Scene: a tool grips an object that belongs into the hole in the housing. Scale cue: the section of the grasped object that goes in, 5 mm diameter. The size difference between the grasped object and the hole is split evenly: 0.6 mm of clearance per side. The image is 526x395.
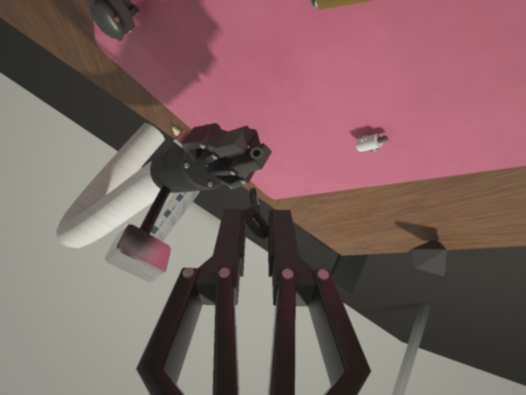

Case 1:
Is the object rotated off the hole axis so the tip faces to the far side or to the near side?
far side

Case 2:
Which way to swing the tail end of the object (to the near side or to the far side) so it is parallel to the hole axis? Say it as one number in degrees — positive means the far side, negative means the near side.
+5

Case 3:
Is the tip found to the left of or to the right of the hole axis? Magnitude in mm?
7.9 mm left

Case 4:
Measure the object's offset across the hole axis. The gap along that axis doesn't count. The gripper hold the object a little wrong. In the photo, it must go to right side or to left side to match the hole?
Right side

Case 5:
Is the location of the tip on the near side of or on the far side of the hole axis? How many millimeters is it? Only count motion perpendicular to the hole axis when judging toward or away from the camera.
1.7 mm to the far side

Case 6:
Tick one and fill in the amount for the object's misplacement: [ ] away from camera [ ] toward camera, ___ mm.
Away from camera, 1.7 mm
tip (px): (252,190)
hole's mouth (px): (256,153)
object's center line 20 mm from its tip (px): (254,206)
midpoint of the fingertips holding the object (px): (256,222)
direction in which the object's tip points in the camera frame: [-0.08, -0.53, 0.85]
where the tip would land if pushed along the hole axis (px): (247,157)
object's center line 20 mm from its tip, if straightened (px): (255,208)
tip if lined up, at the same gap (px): (264,186)
